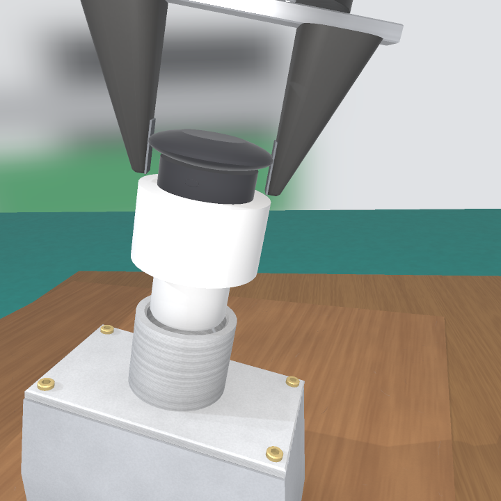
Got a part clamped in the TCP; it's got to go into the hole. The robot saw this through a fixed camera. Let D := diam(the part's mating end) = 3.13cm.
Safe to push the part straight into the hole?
Yes. It's lined up and straight, so push it straight in.
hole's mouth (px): [187, 313]
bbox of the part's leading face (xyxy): [151, 297, 222, 330]
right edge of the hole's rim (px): [226, 318]
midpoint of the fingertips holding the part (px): [207, 182]
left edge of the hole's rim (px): [147, 308]
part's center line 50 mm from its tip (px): [204, 197]
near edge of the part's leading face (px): [184, 330]
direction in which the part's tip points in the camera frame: [-0.17, 0.93, 0.32]
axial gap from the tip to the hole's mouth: 0.2 mm
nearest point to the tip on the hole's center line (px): [187, 313]
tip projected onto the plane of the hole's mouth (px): [187, 313]
